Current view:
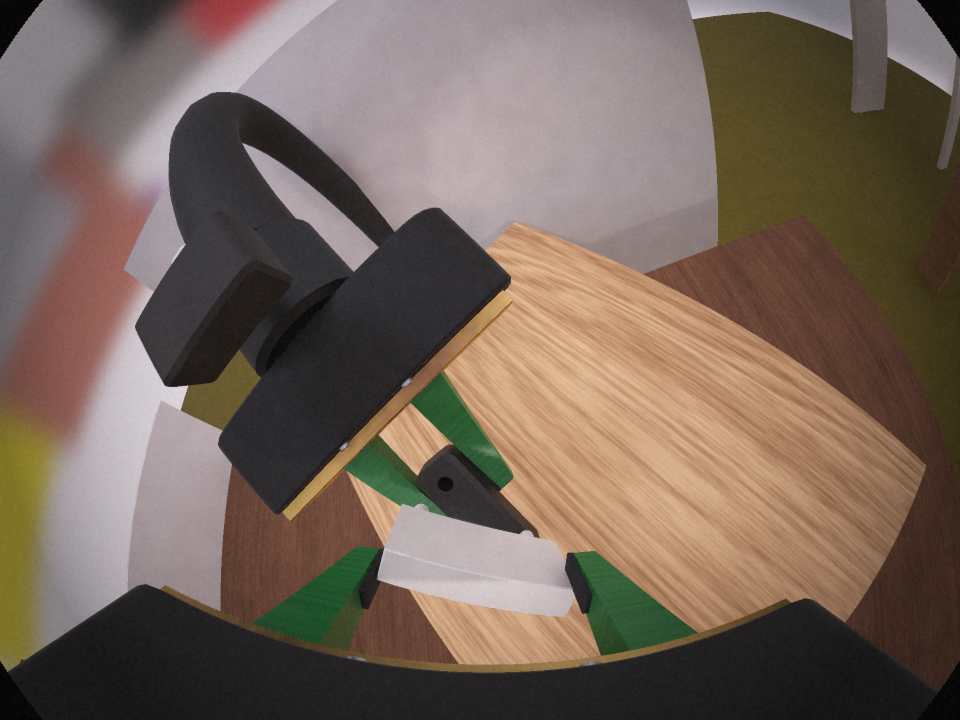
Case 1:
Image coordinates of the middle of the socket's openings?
(482, 522)
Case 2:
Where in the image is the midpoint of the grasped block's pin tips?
(474, 524)
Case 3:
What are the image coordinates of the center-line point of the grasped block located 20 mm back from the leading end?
(477, 551)
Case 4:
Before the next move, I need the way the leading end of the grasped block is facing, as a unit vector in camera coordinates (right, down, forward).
[-0.05, 0.00, 1.00]
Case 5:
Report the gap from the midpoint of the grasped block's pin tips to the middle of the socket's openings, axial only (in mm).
2.4 mm
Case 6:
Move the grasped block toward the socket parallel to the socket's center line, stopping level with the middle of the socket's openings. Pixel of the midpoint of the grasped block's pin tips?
(474, 521)
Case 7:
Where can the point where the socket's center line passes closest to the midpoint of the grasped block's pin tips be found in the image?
(482, 524)
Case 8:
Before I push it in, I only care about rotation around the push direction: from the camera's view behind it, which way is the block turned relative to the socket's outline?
Counterclockwise
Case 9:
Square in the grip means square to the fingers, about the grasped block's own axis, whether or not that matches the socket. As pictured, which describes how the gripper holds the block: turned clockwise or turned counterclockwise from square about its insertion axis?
It's held turned clockwise from square.
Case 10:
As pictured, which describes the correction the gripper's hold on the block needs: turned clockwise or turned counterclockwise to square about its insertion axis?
It needs to be turned counterclockwise.
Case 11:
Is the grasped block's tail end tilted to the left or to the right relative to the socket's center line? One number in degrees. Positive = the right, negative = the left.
3.2
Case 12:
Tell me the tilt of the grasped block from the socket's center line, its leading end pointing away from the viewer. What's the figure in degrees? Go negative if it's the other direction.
0.3
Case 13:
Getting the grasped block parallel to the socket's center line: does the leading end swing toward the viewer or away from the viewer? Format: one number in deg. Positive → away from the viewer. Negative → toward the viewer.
-0.3
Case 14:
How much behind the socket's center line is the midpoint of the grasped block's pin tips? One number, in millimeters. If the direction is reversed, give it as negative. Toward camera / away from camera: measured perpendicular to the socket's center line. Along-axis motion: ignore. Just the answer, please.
-0.2
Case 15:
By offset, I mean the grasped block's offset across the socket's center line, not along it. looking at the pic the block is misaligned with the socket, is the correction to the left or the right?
to the right
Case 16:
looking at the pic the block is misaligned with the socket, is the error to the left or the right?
to the left
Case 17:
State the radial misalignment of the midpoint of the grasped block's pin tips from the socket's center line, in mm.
2.7 mm
